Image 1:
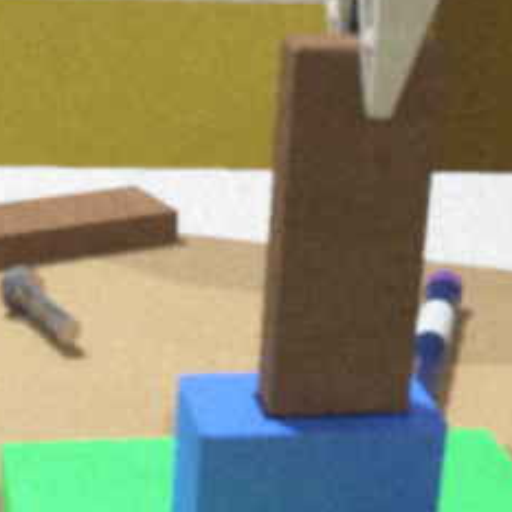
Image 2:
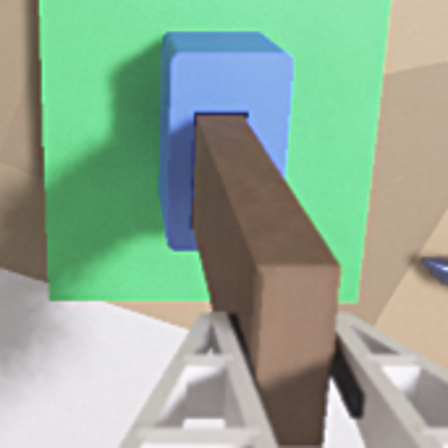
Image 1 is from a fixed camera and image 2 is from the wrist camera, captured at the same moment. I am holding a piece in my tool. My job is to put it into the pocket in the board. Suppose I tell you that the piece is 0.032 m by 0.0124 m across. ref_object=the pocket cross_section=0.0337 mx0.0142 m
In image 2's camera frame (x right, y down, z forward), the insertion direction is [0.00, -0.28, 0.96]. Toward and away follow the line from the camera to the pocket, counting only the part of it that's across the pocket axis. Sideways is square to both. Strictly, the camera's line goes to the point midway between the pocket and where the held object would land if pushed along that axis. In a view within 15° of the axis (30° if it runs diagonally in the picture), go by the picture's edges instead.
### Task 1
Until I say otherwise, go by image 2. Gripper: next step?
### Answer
It's lined up and straight, so slide it straight in.
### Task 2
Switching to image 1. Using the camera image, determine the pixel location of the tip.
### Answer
(332, 404)
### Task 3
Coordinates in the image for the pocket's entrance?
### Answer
(331, 404)
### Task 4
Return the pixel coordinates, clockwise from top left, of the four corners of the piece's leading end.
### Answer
(261, 396), (389, 391), (403, 412), (272, 417)
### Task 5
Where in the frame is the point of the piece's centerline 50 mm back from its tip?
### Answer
(350, 193)
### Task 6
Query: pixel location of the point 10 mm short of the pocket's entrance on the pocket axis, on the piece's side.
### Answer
(335, 363)
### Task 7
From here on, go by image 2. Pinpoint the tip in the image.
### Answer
(217, 171)
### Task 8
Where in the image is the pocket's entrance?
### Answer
(218, 171)
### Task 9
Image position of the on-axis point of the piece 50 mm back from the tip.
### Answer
(251, 259)
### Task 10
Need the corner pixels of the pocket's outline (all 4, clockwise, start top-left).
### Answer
(194, 110), (248, 110), (241, 229), (190, 229)
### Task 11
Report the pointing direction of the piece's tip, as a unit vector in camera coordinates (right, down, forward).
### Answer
[0.01, -0.28, 0.96]
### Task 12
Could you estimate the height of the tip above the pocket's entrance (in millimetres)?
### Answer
0 mm
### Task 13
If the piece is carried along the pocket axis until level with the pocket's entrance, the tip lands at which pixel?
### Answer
(216, 171)
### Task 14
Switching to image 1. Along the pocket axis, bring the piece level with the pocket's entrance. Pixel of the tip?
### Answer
(332, 405)
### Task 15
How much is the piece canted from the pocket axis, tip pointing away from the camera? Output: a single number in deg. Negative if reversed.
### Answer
0
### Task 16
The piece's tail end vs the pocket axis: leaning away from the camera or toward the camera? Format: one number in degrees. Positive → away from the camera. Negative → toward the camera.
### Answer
0
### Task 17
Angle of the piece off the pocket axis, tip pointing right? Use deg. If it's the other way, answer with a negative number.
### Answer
0
